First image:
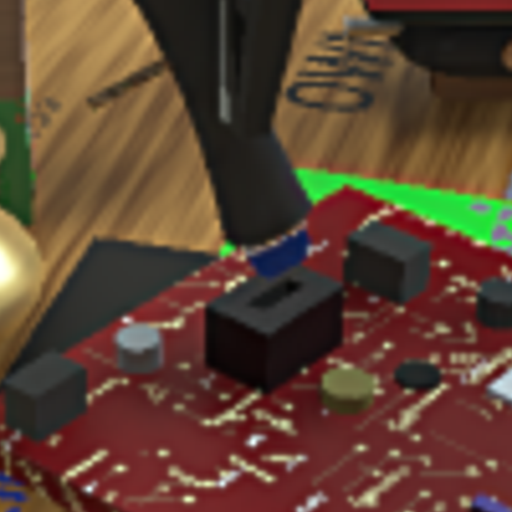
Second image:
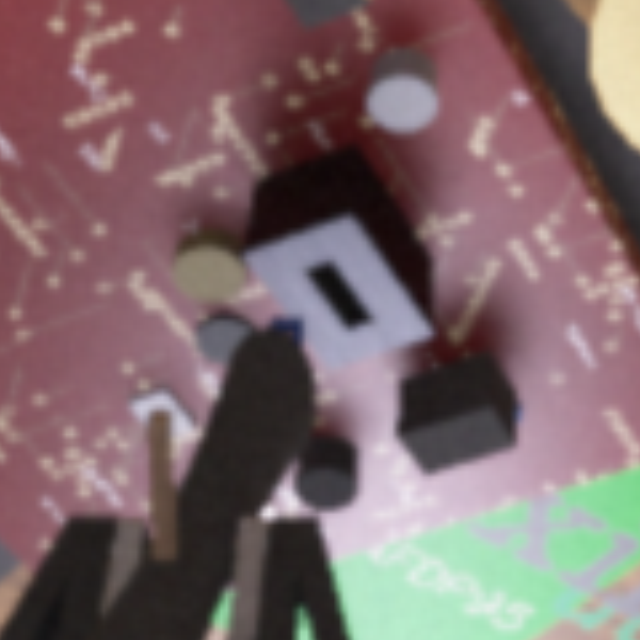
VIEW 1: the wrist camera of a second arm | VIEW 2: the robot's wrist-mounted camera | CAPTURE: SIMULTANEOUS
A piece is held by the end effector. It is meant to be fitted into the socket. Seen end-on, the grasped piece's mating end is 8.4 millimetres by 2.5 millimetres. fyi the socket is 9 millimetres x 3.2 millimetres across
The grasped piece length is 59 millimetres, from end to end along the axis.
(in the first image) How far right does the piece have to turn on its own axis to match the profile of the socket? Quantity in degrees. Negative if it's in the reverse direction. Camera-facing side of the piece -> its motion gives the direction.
25
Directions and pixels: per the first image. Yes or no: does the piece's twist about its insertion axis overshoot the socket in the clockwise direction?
Yes
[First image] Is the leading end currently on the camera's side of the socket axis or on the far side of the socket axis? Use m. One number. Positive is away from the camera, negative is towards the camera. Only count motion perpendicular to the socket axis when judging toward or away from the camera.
-0.0036
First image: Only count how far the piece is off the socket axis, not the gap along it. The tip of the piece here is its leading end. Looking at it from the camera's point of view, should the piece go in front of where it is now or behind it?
behind
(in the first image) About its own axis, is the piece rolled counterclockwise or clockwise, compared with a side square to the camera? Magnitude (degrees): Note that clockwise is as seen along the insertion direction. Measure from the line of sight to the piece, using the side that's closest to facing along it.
Can't tell exactly from this view: somewhere between 4° counterclockwise and 42° counterclockwise. I'd look again from closer, or from another side.
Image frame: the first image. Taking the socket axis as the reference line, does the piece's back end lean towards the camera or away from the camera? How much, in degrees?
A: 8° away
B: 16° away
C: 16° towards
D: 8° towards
C
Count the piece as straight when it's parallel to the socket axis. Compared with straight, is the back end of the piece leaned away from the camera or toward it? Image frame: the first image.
Toward the camera
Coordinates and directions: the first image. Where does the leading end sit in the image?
[284, 266]
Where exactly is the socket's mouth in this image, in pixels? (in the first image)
[275, 294]
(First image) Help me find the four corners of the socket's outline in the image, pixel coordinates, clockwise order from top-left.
[246, 303], [287, 277], [304, 285], [264, 311]
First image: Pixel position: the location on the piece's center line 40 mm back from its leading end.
[203, 52]
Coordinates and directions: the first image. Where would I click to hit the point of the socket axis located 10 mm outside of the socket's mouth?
[277, 233]
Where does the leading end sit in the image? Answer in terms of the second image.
[294, 346]
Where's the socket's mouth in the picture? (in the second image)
[339, 296]
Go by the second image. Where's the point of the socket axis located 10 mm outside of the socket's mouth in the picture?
[333, 376]
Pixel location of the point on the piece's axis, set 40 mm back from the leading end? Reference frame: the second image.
[171, 603]
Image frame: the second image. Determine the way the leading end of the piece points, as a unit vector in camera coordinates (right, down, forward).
[0.11, -0.25, 0.96]
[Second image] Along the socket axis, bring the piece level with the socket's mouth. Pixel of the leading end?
[300, 291]
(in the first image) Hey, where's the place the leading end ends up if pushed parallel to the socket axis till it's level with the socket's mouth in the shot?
[283, 308]
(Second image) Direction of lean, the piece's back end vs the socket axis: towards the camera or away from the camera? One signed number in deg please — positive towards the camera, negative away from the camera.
20
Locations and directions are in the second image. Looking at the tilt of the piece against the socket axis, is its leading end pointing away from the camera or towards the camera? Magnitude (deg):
away, 20°
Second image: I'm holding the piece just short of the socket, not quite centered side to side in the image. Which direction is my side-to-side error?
Leftward.
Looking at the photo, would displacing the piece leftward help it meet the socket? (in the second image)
No
